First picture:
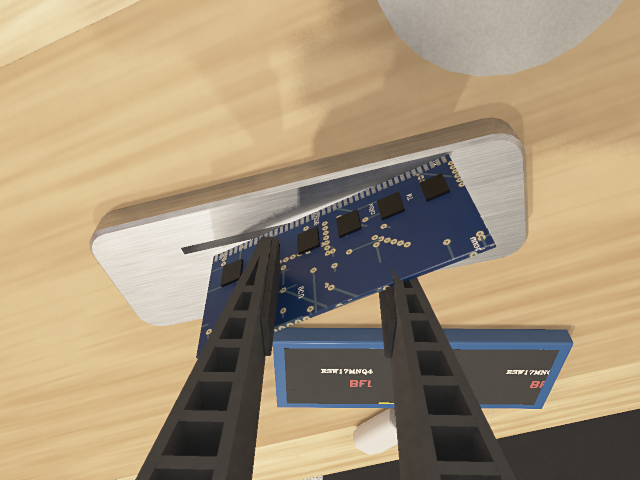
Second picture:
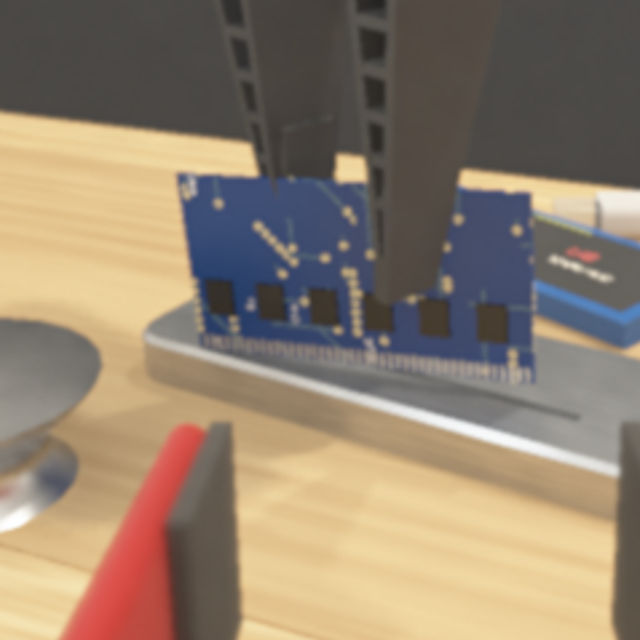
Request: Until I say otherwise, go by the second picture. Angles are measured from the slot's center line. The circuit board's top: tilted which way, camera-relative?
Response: Away from the camera.
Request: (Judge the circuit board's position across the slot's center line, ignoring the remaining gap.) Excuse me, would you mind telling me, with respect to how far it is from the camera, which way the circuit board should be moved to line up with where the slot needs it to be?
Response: Nearer the camera
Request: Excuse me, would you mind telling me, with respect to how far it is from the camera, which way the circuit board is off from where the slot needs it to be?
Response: Too far from the camera
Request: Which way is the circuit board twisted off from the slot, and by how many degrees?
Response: Counterclockwise, 10°
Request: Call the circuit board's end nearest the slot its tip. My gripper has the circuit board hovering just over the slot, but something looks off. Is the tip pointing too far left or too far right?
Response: Too far right.
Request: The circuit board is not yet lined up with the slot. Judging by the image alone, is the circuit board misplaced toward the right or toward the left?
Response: Toward the left
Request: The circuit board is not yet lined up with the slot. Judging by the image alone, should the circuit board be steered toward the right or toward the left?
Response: Toward the right
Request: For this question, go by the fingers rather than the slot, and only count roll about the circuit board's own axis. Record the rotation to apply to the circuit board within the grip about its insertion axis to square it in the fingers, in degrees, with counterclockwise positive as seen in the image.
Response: -26°
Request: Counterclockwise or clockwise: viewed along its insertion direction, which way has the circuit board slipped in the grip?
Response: It has slipped counterclockwise in the grip.
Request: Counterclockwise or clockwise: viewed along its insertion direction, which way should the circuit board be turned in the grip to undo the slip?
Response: It should be turned clockwise in the grip.
